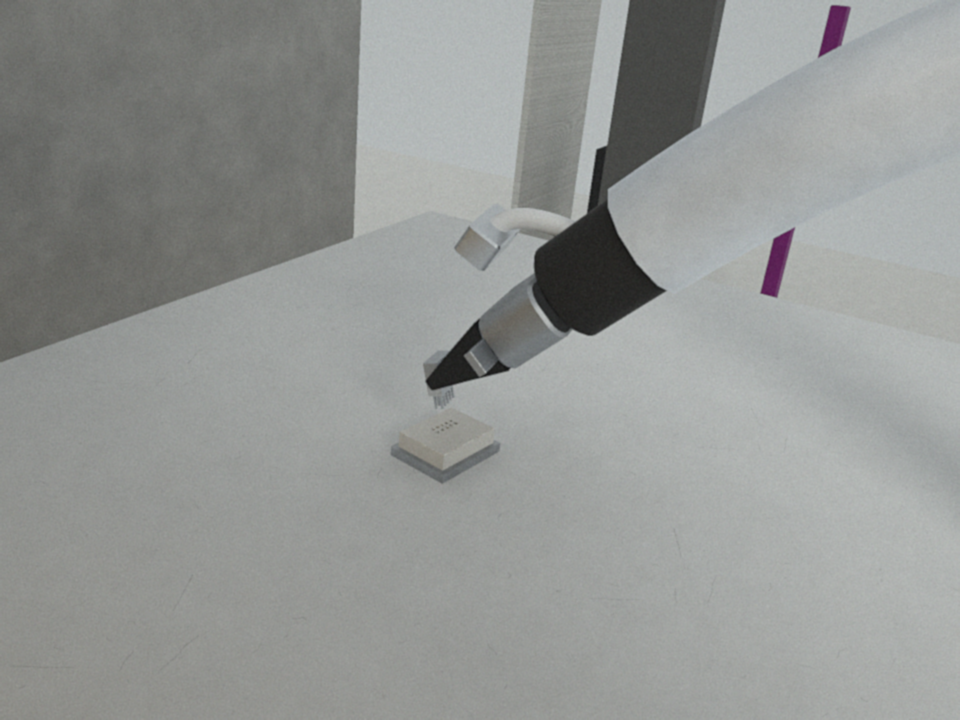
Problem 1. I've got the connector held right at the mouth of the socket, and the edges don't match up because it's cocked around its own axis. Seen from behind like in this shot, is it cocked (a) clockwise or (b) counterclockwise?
b
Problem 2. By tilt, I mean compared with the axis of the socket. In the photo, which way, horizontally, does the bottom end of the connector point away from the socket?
Right
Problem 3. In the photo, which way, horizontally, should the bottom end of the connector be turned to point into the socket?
Left
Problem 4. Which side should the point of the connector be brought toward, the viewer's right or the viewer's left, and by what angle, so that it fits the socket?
The viewer's left, 13°
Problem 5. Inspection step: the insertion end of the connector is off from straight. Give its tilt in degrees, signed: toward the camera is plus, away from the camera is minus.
6°
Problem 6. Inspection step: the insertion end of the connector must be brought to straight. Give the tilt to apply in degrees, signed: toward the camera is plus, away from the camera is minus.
-6°
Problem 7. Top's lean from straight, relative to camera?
6° away from the camera.
